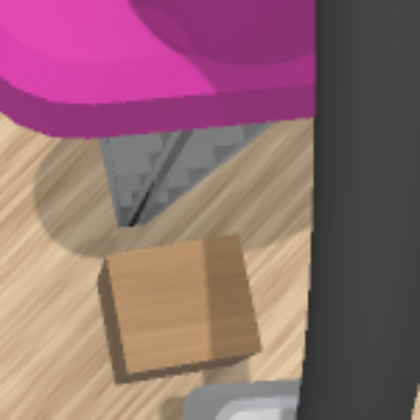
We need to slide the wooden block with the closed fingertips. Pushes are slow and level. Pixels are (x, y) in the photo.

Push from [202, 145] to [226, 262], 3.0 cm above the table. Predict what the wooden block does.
It slides, and turns clockwise by about 15° (seen from above).
